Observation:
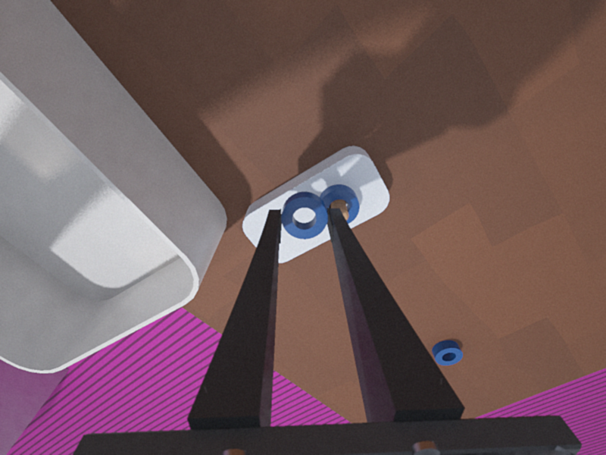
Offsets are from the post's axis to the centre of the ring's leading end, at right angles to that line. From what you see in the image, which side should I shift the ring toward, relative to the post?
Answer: The right
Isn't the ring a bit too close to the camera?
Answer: Yes
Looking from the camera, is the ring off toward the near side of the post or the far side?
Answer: Near side
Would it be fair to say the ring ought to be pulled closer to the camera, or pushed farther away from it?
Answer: pushed
